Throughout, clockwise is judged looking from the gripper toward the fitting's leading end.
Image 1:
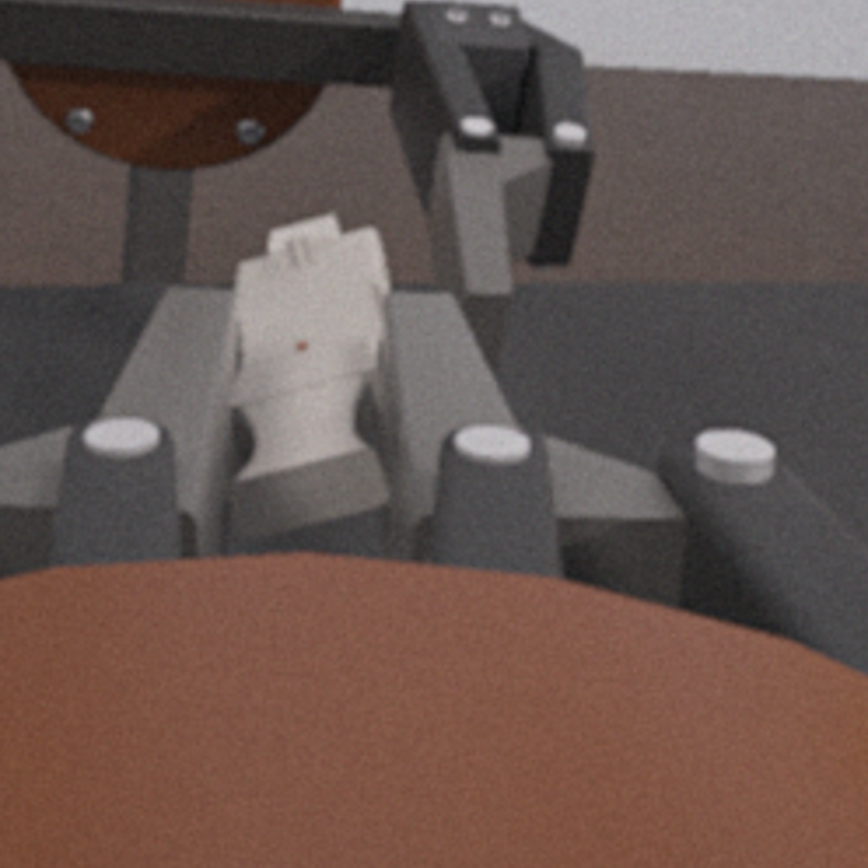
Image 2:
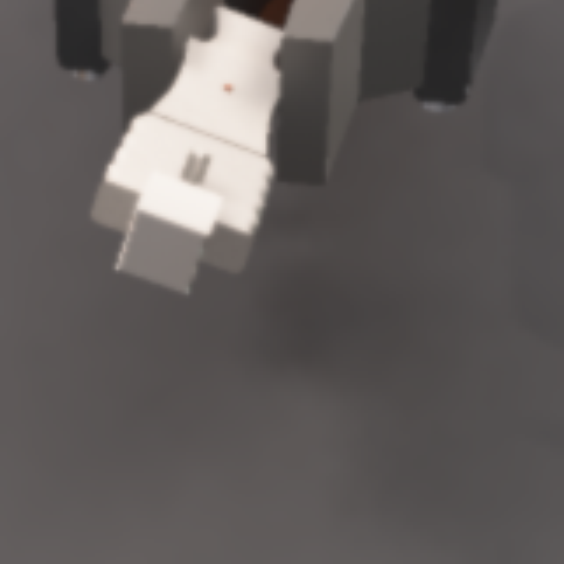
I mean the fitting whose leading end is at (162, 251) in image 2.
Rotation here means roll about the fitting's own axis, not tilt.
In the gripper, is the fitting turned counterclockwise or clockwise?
counterclockwise
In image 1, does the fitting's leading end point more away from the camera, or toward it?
away
